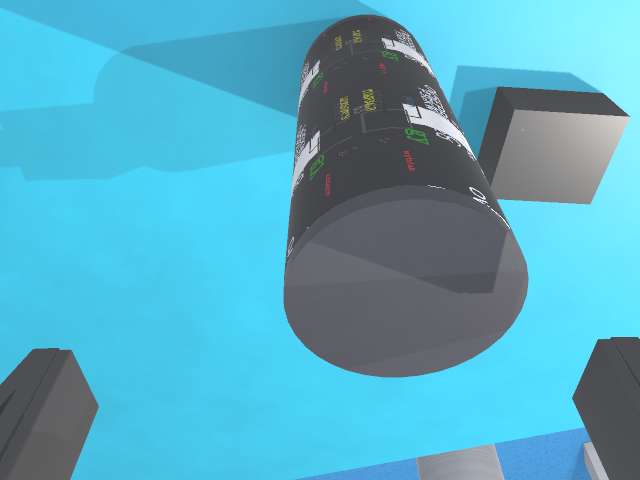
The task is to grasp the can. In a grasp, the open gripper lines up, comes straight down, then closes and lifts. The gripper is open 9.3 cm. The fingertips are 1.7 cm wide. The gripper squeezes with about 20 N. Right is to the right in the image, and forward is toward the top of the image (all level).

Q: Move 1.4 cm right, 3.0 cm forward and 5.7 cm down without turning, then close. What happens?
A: It slips out as the fingers close.

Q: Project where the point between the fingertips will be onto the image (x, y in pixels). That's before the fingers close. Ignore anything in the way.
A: (388, 100)
